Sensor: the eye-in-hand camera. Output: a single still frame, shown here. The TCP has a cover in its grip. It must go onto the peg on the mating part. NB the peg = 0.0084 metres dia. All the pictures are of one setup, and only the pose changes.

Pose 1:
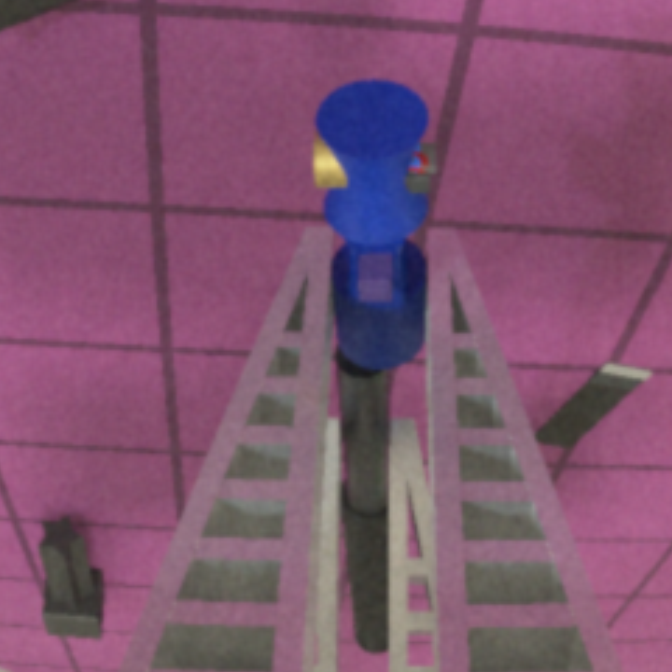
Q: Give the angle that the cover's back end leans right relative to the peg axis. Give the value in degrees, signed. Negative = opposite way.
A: -1
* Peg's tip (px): (362, 353)
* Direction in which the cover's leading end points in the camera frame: [-0.02, 0.60, 0.80]

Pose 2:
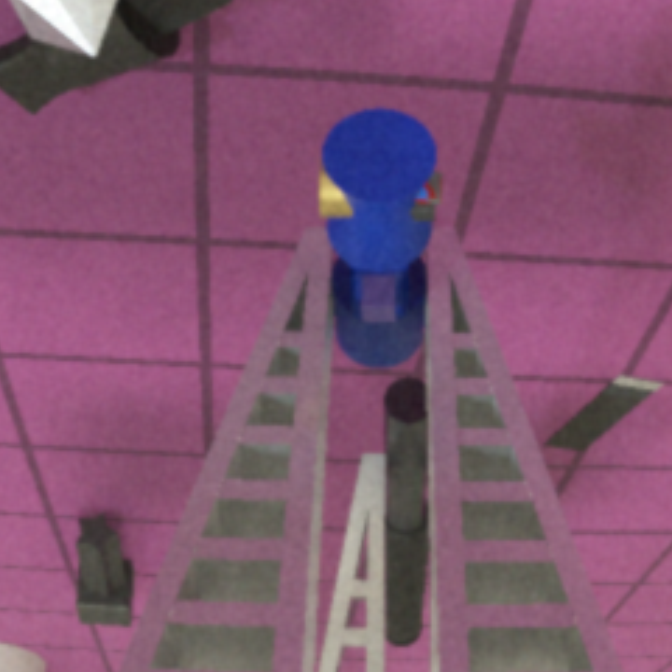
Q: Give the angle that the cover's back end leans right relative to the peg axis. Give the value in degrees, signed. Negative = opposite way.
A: 0
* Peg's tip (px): (409, 400)
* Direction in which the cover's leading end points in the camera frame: [-0.05, 0.49, 0.87]

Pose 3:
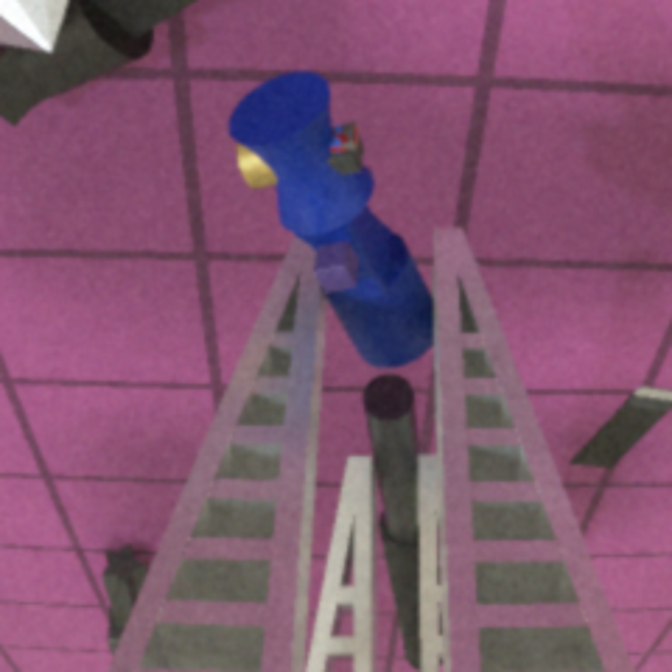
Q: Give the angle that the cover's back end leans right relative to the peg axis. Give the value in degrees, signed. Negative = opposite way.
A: -15
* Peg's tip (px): (388, 397)
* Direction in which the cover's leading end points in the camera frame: [0.31, 0.64, 0.70]

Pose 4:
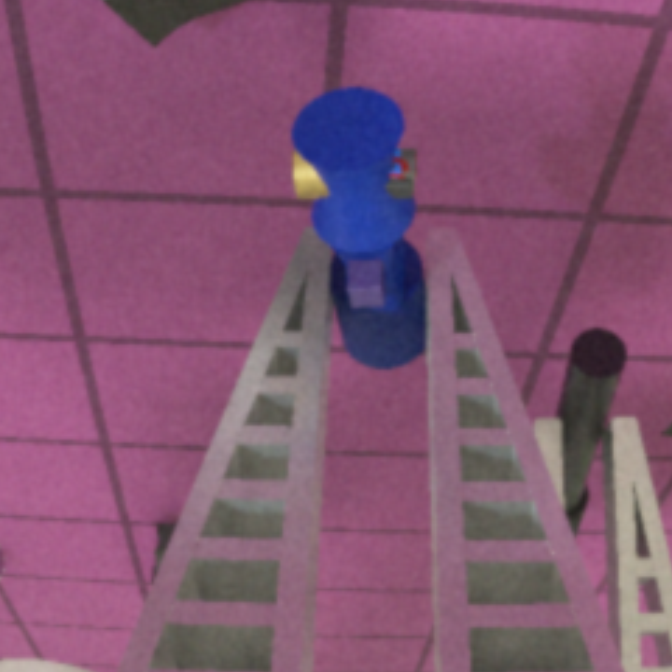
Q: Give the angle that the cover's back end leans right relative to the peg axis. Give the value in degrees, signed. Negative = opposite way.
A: -5
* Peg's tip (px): (599, 353)
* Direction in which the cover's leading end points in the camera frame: [0.06, 0.57, 0.82]

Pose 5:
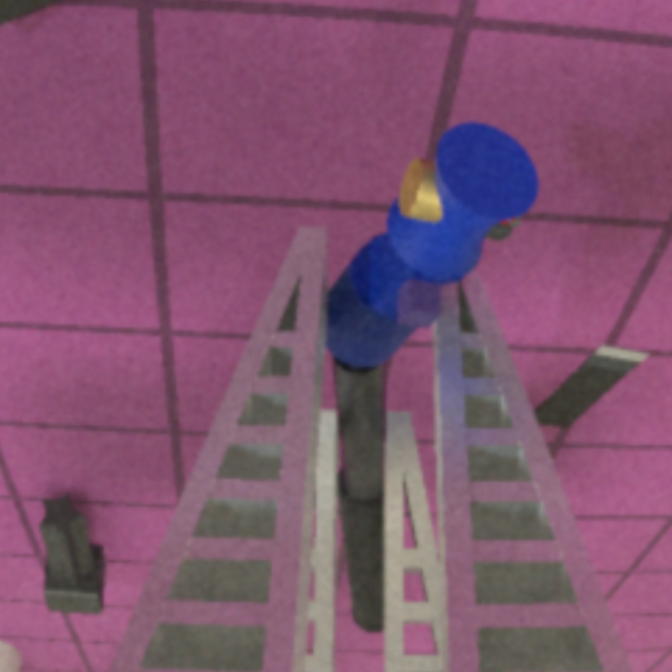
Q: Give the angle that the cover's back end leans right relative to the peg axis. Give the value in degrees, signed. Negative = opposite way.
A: +22
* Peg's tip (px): (358, 348)
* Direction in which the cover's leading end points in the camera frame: [-0.41, 0.44, 0.80]

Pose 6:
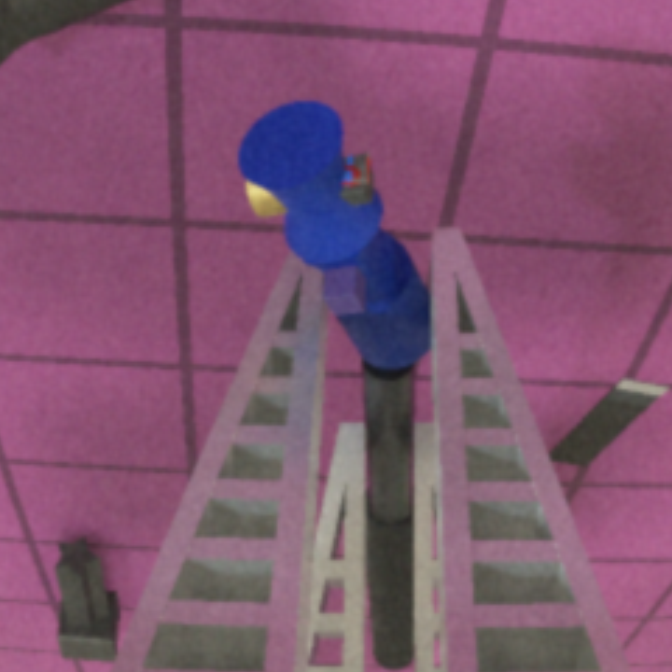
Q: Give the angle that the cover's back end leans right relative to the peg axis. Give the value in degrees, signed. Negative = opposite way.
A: -17
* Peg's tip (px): (388, 356)
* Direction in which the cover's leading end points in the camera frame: [0.26, 0.52, 0.81]

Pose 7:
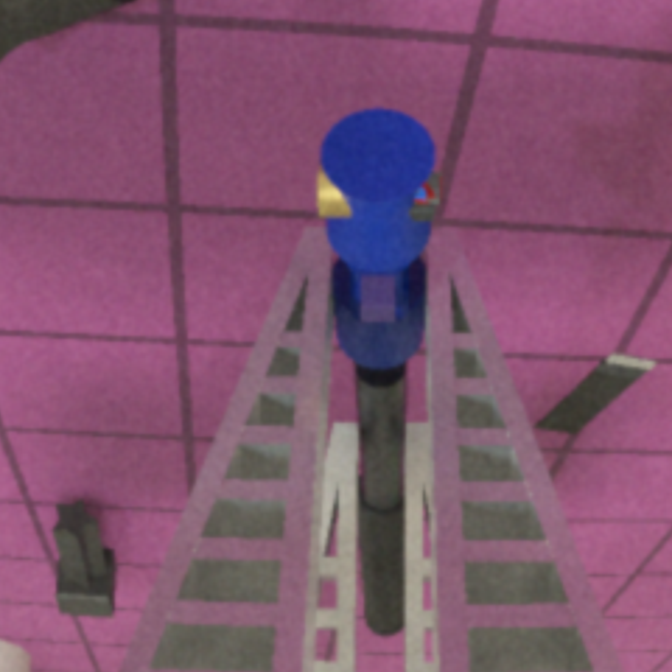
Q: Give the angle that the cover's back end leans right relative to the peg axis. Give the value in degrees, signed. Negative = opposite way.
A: 0
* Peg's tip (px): (380, 363)
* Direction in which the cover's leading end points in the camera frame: [-0.04, 0.49, 0.87]

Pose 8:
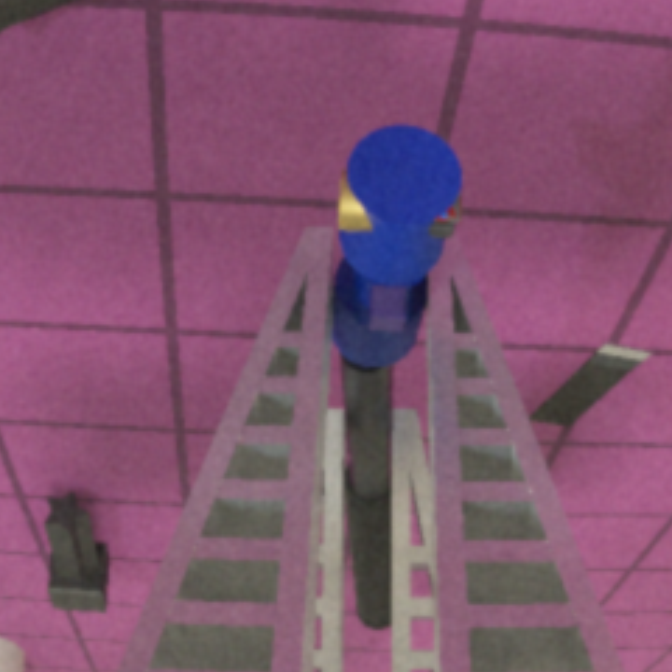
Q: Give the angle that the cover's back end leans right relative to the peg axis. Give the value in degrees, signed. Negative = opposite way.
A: +5
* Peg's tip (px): (366, 347)
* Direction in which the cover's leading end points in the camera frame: [-0.13, 0.42, 0.90]
